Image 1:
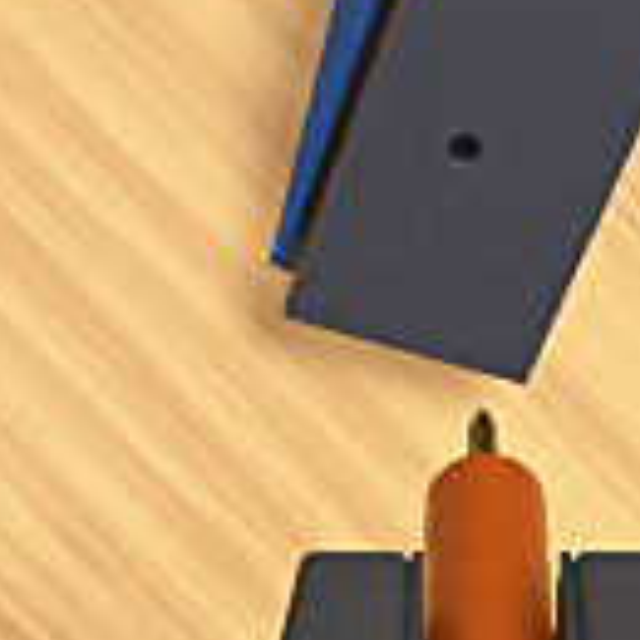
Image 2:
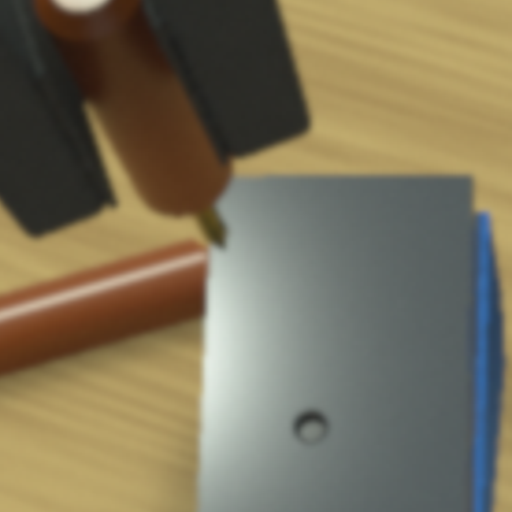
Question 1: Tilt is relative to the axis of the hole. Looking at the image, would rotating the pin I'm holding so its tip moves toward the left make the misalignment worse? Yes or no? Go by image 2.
No
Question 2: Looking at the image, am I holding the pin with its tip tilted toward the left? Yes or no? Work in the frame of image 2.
No
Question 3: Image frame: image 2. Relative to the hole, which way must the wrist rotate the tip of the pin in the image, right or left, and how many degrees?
Left, 5 degrees
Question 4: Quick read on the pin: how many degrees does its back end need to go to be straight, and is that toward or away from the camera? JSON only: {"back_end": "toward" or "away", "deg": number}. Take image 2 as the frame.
{"back_end": "toward", "deg": 5}
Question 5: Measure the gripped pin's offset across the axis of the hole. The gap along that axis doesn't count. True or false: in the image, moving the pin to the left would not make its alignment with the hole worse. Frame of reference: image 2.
False
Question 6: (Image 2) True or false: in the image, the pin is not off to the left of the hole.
False
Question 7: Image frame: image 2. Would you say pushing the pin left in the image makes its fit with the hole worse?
Yes
